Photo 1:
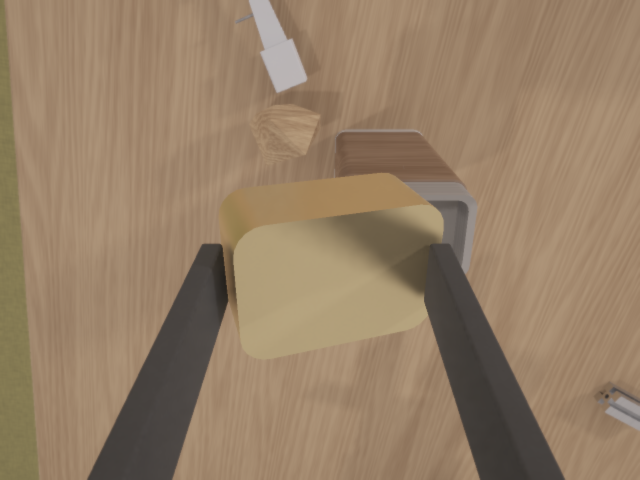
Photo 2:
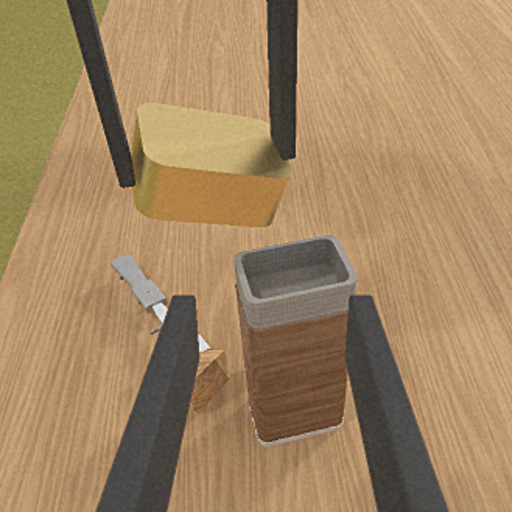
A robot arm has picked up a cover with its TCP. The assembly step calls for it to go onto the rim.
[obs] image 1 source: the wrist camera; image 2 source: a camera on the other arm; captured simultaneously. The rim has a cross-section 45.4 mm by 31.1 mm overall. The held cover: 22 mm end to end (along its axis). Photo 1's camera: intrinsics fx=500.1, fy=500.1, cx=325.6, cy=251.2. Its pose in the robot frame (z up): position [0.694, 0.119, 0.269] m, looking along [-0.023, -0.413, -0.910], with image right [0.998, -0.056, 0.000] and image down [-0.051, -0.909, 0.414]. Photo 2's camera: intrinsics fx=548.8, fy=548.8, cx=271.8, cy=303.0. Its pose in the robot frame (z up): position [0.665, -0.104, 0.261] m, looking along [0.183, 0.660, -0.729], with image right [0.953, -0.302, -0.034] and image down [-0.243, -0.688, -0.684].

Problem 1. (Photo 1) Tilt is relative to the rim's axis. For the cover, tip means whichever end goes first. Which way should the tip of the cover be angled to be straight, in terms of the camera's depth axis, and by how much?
Away from the camera, 8.9°
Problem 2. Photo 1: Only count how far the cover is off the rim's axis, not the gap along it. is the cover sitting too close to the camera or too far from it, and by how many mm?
too close to the camera, 19 mm
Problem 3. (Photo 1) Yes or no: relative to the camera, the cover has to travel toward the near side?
No
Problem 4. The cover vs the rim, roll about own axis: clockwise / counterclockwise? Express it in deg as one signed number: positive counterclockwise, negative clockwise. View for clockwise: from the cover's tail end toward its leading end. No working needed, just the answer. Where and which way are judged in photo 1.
0.0
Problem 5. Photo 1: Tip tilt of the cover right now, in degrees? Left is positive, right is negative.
+17.3°
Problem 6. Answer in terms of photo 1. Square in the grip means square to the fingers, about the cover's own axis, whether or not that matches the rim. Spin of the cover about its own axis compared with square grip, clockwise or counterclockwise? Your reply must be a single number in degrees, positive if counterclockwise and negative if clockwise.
-0.8
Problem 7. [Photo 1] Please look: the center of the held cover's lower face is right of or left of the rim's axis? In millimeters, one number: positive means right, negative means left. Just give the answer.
-28
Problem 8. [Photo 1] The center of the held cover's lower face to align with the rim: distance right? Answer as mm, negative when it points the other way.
28
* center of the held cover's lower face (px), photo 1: (315, 242)
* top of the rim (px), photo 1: (407, 238)
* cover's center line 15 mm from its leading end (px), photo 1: (333, 269)
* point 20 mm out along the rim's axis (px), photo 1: (417, 263)
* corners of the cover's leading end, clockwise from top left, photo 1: (215, 190), (404, 169), (394, 282), (228, 312)
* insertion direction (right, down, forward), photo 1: [0.00, -0.41, 0.91]
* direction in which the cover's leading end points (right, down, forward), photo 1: [-0.32, -0.47, 0.82]
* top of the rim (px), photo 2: (294, 267)
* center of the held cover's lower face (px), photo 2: (202, 191)
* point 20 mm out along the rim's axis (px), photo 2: (293, 228)
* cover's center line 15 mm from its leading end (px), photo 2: (211, 157)
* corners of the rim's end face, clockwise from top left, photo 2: (231, 253), (335, 233), (360, 281), (247, 305)
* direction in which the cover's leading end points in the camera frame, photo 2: [-0.30, 0.65, 0.70]
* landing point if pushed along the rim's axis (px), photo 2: (212, 260)
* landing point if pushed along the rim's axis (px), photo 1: (317, 201)
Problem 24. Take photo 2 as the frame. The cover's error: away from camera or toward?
Away from the camera.
